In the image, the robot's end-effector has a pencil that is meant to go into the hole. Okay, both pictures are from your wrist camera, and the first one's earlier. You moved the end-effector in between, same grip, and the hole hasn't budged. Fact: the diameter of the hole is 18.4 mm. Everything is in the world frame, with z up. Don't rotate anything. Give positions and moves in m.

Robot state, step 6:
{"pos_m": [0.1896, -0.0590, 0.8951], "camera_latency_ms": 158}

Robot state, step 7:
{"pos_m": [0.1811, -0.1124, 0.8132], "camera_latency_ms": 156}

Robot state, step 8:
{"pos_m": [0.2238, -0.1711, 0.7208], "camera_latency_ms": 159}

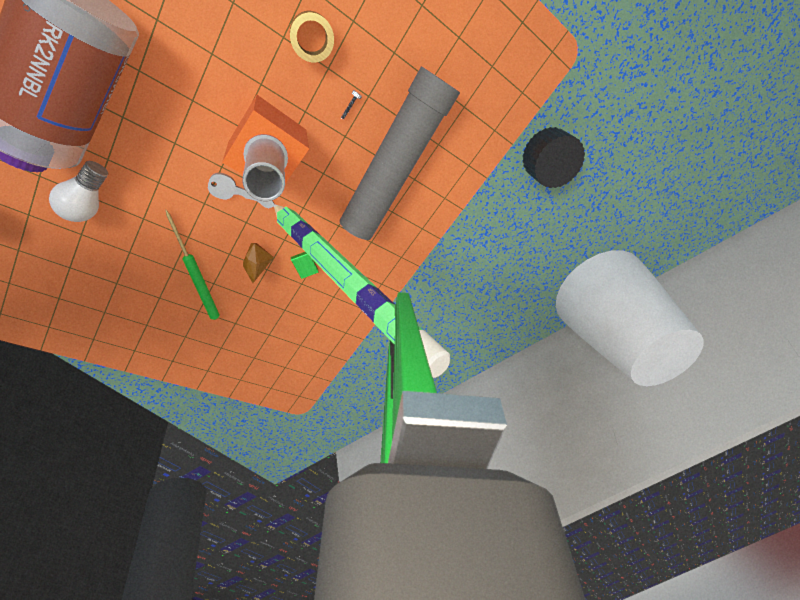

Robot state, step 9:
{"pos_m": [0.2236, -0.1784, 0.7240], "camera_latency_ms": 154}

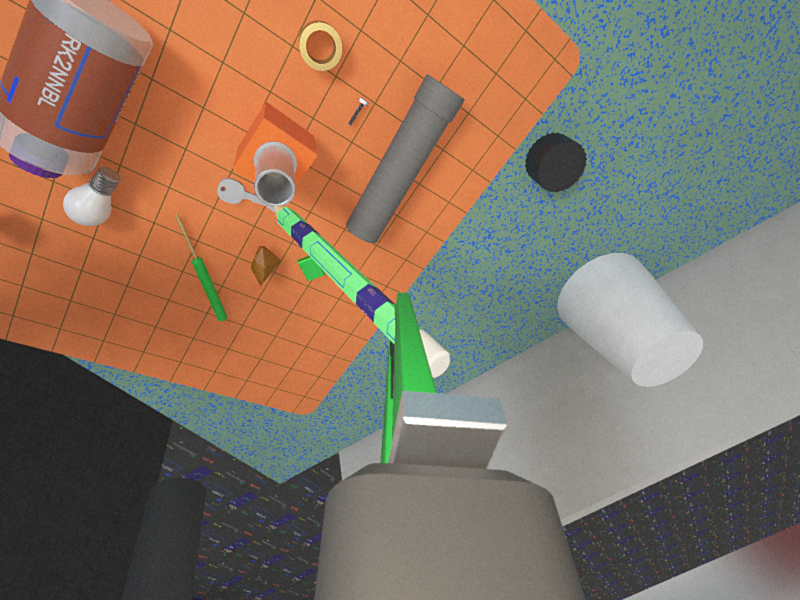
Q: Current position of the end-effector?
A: [0.2236, -0.1784, 0.7240]
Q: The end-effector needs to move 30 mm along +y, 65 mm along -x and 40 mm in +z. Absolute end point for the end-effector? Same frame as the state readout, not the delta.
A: [0.1586, -0.1484, 0.7640]
